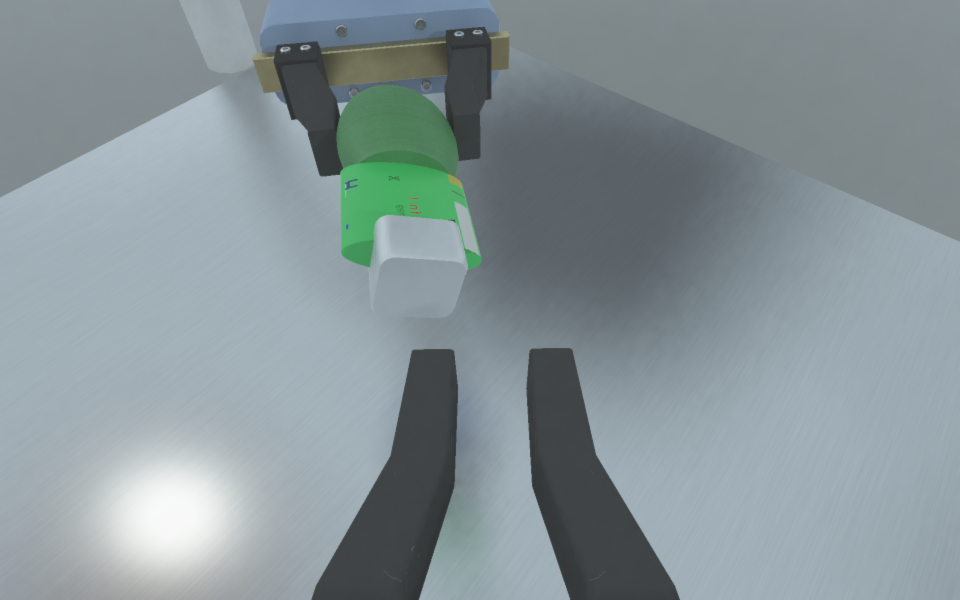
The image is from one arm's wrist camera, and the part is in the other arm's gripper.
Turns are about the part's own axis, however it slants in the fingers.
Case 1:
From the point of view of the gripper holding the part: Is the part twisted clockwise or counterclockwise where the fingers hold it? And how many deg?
15.9° counterclockwise
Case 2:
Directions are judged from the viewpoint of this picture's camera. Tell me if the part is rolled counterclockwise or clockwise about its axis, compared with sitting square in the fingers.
Clockwise
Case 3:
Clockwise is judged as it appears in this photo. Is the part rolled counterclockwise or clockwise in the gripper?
Clockwise
